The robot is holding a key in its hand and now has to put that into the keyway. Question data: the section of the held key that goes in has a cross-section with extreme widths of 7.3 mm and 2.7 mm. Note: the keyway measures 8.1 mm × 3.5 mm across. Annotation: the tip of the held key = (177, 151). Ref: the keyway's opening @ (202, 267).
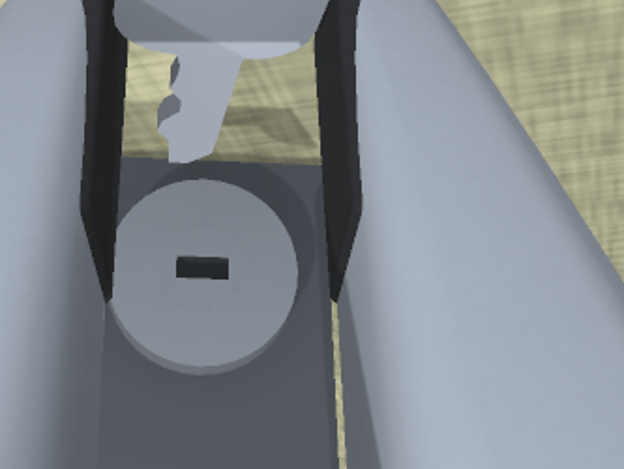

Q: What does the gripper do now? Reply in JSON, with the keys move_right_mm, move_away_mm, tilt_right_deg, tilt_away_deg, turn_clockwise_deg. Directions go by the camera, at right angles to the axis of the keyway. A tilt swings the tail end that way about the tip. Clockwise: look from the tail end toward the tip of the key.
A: {"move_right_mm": 4.8, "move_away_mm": 2.8, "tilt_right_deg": -5, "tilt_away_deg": 0, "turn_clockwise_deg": 1}
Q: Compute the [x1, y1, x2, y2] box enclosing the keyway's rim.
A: [175, 255, 228, 279]
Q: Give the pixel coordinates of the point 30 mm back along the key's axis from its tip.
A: (214, 10)
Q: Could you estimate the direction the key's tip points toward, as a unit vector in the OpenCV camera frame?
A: [-0.15, 0.57, 0.81]
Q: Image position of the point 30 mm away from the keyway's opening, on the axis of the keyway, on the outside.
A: (213, 184)
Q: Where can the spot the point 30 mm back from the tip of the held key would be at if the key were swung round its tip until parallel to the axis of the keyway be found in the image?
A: (186, 6)
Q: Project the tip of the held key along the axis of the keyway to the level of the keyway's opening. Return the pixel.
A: (169, 282)
